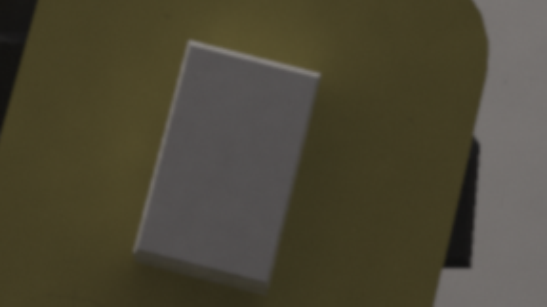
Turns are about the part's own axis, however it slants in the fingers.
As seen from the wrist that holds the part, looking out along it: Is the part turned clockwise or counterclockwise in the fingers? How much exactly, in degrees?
counterclockwise, 15 degrees
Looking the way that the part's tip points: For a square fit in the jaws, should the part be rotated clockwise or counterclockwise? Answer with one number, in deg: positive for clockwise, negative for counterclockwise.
+15
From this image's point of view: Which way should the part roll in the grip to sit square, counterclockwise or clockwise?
counterclockwise
